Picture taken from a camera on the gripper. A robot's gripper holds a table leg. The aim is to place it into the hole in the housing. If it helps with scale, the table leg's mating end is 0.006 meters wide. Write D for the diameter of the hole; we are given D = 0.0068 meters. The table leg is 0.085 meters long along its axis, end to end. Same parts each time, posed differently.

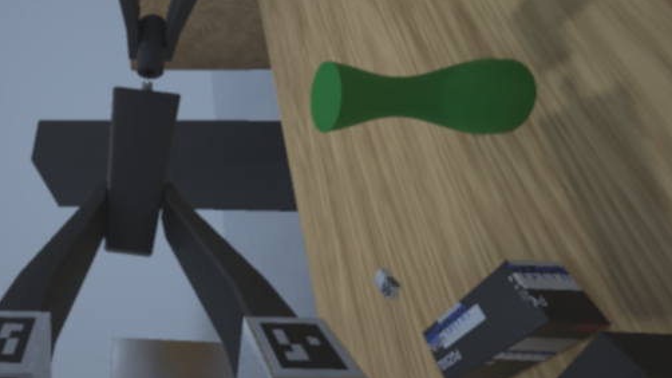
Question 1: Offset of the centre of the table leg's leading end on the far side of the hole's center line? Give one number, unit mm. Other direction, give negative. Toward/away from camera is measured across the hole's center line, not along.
-0.5

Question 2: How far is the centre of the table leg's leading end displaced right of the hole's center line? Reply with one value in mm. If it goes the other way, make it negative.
-1.1

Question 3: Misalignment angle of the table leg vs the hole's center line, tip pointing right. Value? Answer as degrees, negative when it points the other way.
3

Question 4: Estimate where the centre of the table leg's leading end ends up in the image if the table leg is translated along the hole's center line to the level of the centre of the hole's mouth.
(148, 71)

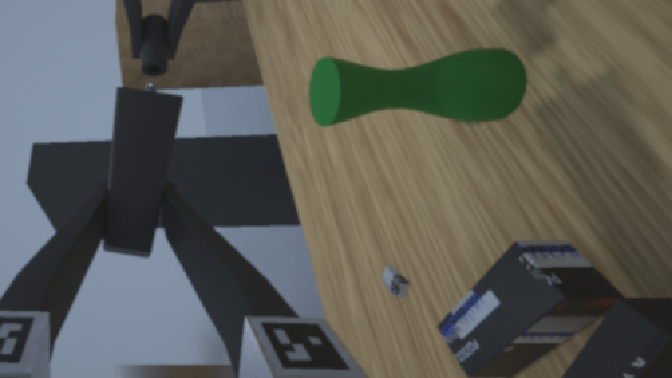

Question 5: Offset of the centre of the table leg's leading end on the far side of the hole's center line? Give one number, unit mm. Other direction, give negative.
-0.2

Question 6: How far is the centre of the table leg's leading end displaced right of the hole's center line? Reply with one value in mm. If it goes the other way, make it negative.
-1.9

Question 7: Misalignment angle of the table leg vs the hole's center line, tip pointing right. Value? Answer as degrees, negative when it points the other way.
8

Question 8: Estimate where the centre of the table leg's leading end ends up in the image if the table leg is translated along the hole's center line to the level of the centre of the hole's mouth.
(150, 69)

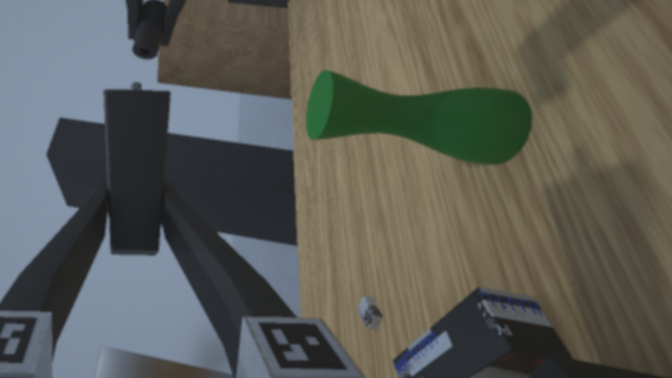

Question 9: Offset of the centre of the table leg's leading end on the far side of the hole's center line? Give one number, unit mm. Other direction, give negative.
-2.6

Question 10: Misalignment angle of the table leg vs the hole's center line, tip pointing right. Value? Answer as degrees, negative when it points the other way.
-11

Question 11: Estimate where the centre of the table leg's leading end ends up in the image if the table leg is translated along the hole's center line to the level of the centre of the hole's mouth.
(144, 49)

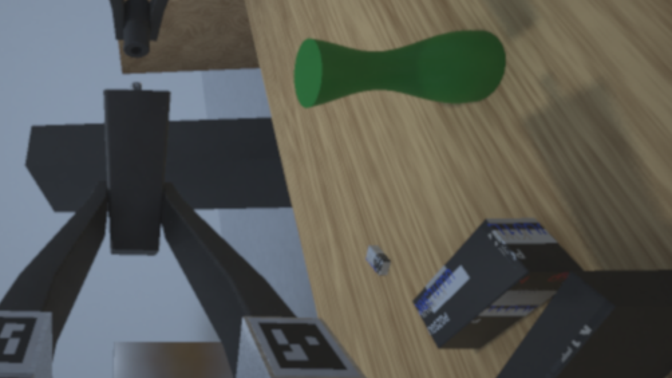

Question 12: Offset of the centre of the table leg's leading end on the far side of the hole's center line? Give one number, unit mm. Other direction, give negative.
0.0

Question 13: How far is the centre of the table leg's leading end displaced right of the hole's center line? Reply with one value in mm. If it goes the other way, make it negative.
0.0

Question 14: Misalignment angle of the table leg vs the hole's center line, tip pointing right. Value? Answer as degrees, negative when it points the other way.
0

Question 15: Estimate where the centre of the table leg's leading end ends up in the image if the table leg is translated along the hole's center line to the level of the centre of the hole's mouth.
(136, 50)

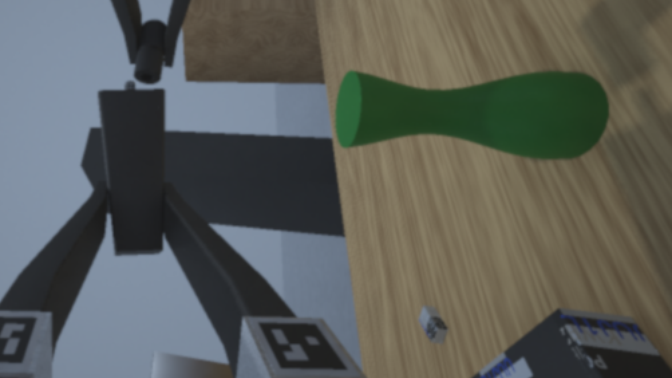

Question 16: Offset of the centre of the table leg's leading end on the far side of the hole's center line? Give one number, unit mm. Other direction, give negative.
0.9

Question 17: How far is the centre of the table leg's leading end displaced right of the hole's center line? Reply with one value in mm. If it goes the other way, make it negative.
-8.4

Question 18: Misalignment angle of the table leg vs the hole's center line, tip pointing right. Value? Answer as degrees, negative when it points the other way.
-12

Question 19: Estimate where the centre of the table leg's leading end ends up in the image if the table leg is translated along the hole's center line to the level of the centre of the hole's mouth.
(131, 75)

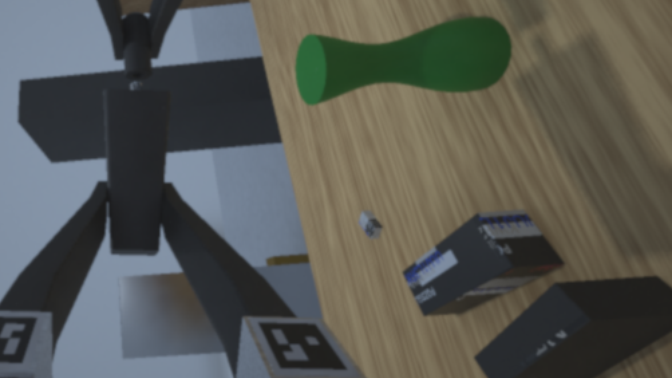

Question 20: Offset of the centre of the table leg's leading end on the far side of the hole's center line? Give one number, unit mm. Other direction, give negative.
0.3

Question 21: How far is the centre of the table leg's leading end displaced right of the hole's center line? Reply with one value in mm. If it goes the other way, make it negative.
-1.5

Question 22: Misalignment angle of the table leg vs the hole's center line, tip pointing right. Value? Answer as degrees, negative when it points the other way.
4

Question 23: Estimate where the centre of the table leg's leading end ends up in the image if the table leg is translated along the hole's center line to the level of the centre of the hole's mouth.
(135, 75)

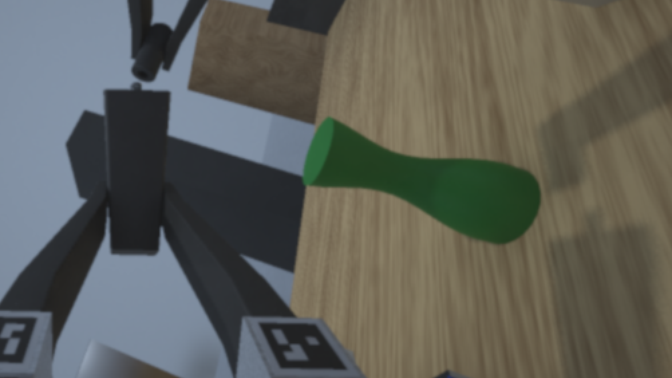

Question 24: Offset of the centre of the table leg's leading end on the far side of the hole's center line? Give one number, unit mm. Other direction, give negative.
-8.1

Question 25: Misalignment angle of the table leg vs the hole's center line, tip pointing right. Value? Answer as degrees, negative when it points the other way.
-21

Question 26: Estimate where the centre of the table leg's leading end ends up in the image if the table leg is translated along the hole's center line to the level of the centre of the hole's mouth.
(144, 66)

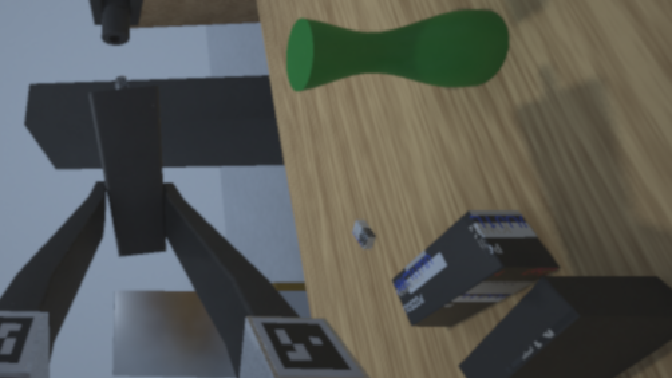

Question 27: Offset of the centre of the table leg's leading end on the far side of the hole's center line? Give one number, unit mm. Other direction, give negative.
0.8

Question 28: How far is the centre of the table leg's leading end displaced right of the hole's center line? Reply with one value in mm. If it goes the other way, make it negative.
3.4

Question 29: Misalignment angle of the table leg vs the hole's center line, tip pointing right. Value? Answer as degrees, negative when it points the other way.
-8

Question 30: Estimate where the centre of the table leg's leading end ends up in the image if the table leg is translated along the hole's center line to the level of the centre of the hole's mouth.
(121, 39)
